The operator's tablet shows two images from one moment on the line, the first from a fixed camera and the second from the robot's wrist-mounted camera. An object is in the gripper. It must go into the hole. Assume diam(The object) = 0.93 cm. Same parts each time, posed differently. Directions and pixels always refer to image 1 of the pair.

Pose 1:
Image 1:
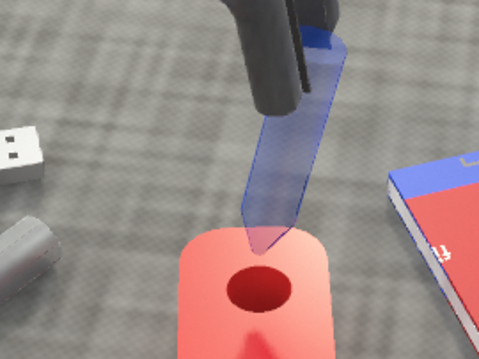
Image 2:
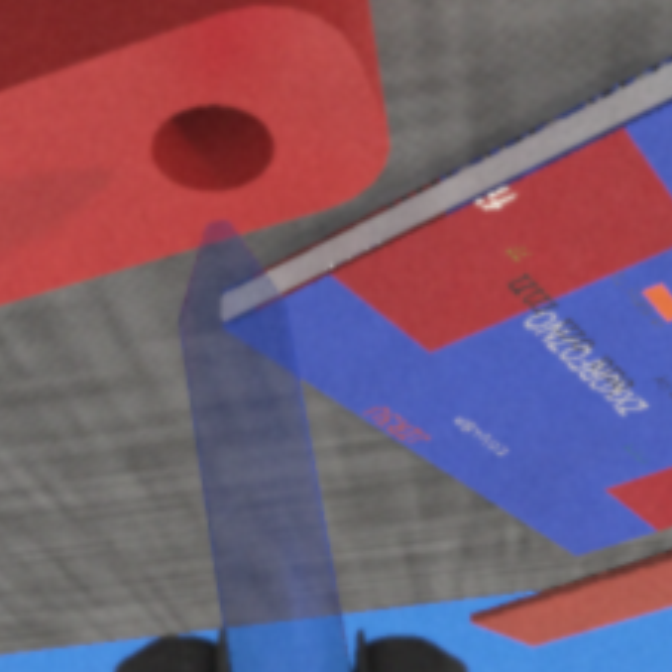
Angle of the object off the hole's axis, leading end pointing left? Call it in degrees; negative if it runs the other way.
+13
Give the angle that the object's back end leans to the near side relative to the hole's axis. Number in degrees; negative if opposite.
-1

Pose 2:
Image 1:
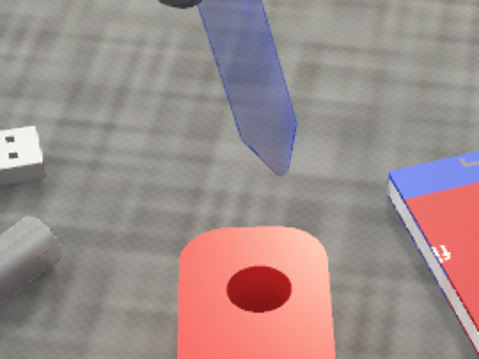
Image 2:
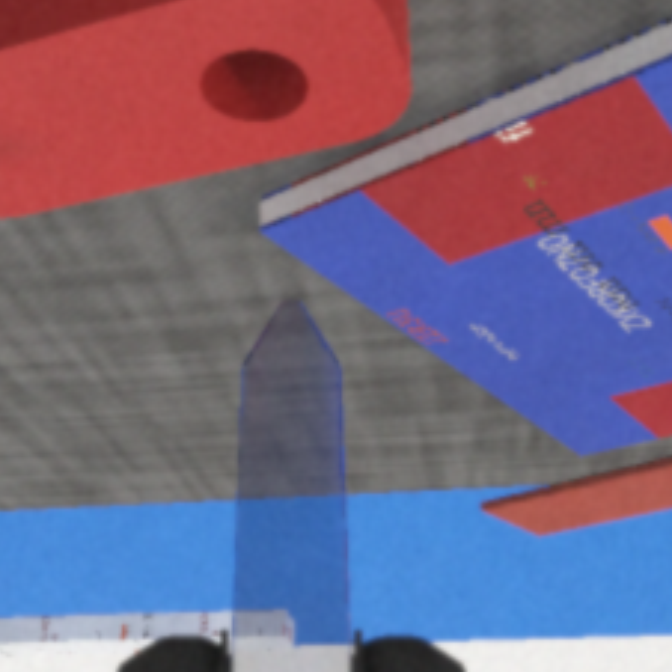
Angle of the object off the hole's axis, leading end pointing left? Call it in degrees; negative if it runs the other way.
-13
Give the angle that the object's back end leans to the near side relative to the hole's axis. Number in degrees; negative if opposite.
-5

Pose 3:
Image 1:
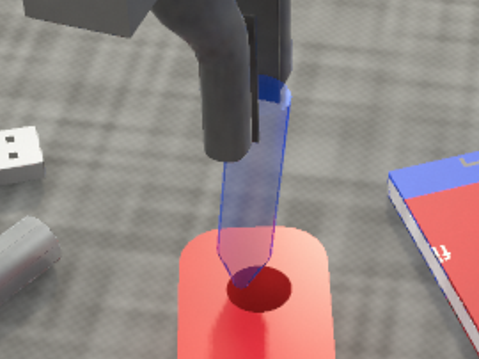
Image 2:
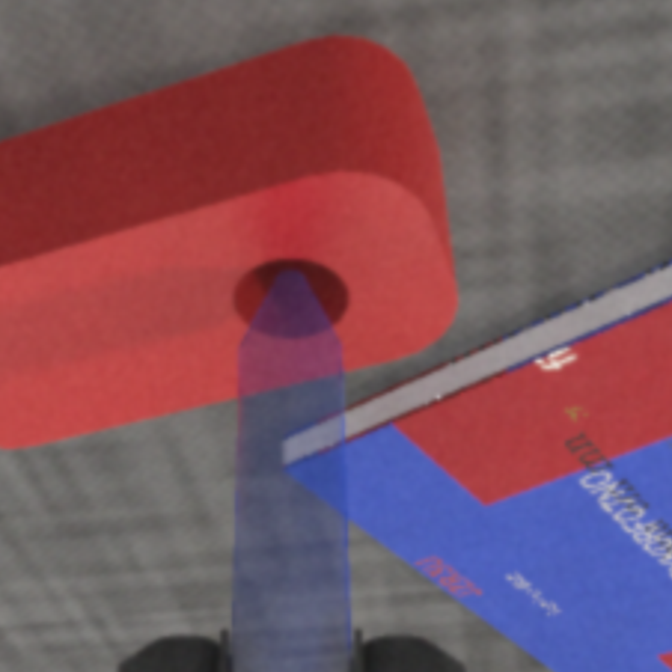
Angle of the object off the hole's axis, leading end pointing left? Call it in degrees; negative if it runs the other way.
+6
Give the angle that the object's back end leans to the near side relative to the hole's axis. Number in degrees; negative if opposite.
+2

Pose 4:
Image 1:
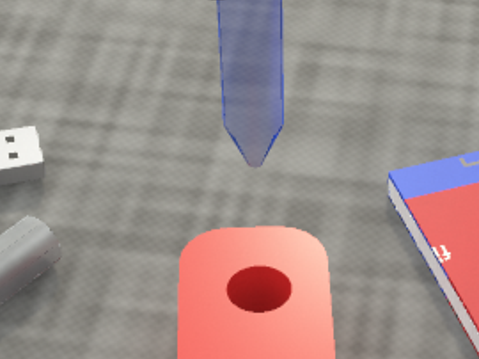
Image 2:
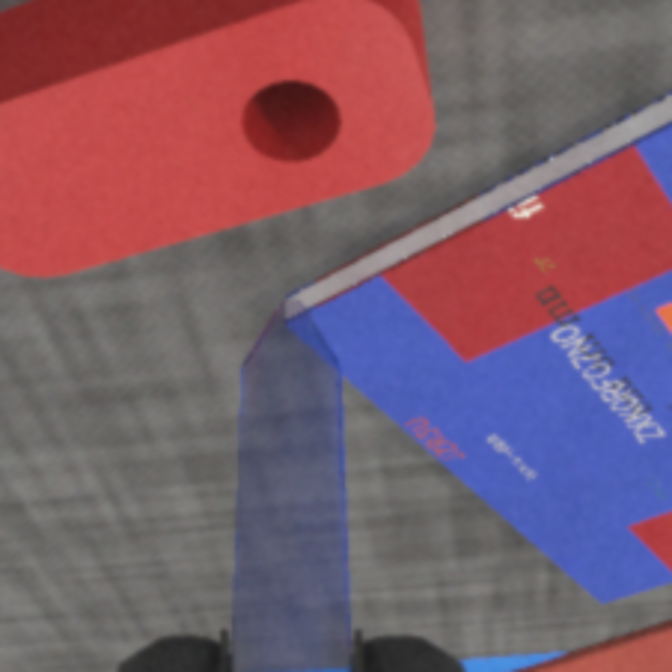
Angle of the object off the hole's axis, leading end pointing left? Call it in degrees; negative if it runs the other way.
0
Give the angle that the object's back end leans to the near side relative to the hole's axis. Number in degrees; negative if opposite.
0
